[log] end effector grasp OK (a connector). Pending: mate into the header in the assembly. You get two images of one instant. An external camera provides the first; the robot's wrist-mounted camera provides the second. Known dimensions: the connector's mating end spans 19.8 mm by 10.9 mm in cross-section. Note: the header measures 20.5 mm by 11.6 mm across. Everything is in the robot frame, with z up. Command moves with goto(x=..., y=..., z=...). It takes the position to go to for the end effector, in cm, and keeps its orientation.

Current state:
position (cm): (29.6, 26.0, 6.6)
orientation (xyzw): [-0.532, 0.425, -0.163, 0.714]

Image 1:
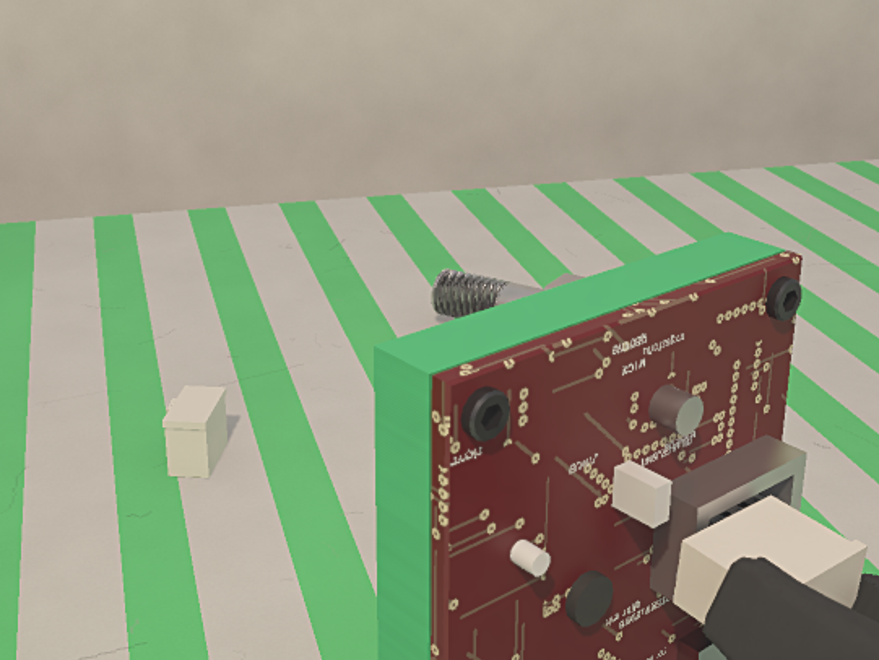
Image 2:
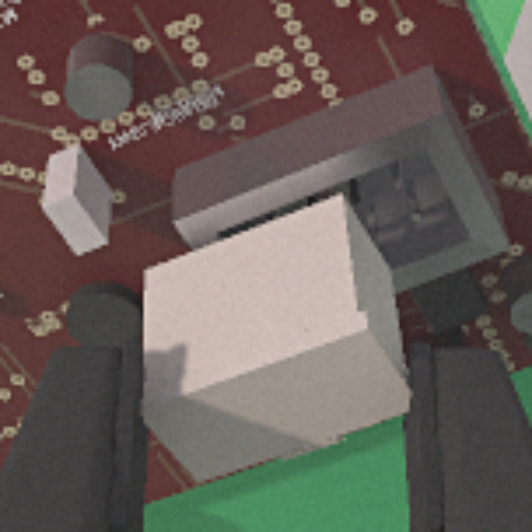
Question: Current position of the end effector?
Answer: (29.6, 26.0, 6.6)

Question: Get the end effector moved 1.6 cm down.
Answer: goto(x=29.6, y=26.0, z=5.0)
